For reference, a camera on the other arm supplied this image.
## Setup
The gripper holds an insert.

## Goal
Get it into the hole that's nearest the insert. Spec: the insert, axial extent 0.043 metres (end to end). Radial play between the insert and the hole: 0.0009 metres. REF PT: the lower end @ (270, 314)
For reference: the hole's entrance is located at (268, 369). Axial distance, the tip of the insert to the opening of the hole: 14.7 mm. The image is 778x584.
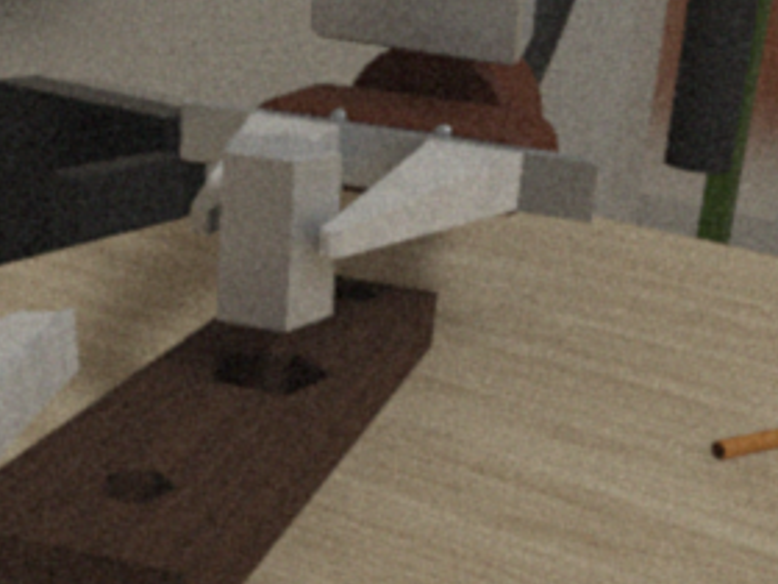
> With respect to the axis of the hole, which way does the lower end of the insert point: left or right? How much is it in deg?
0°

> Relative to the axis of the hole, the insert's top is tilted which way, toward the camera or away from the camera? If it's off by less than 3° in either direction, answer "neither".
neither

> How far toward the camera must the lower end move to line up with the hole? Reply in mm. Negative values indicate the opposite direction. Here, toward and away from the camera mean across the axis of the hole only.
-1

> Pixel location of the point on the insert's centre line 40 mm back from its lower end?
(278, 155)

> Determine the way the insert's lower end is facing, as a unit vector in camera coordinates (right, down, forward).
[-0.10, 0.95, 0.31]

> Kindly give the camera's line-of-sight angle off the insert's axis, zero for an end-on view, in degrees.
71°

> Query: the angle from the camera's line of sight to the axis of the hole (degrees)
68°

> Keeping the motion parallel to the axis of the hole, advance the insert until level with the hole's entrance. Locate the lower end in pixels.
(267, 370)
